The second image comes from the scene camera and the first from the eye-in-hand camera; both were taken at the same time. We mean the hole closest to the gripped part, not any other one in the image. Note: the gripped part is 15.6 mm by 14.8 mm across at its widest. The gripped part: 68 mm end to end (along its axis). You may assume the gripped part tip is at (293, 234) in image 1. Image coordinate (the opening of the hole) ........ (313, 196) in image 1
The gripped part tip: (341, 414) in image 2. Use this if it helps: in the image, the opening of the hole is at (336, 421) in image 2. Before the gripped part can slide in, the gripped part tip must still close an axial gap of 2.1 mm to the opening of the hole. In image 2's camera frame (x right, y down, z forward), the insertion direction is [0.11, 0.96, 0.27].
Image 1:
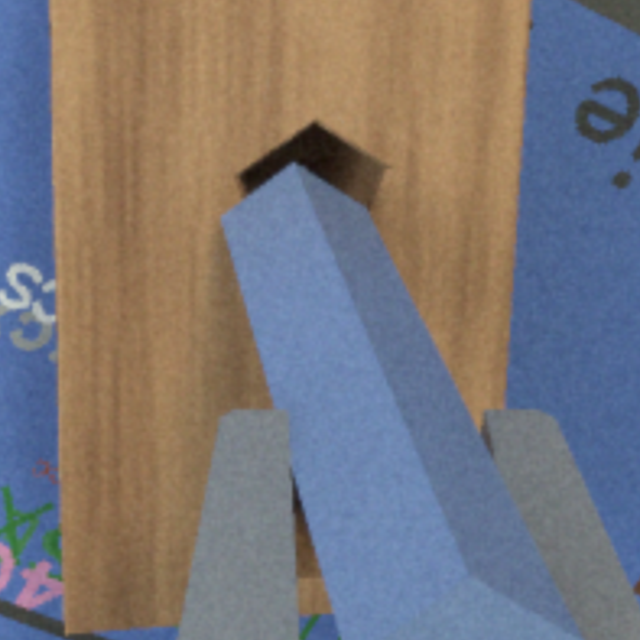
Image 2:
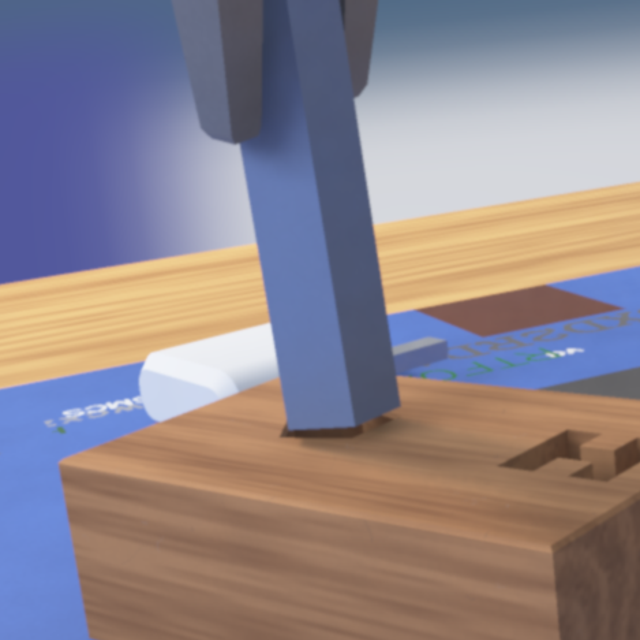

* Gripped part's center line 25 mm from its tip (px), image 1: (339, 353)
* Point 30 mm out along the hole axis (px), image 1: (372, 351)
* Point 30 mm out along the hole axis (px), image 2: (309, 204)
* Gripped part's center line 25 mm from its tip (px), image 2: (311, 230)
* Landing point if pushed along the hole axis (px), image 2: (342, 429)
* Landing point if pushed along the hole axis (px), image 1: (290, 225)
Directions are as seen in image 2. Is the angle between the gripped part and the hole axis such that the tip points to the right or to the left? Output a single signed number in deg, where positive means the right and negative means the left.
2
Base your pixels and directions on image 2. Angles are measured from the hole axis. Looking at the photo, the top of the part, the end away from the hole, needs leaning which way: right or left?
right
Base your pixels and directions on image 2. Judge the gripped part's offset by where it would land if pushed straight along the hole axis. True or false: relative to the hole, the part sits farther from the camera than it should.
False
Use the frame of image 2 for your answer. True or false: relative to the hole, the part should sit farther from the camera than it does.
True
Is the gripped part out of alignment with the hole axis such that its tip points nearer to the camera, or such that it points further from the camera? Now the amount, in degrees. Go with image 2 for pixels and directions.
2° nearer
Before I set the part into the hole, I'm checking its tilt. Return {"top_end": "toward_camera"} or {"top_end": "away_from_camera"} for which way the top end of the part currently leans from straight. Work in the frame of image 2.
{"top_end": "away_from_camera"}
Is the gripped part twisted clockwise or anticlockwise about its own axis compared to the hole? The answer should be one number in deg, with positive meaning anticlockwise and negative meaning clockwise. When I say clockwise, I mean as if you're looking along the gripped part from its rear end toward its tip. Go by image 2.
1
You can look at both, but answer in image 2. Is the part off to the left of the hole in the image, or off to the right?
It's off to the right.
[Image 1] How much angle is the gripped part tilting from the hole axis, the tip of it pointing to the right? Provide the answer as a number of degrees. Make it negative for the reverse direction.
-1
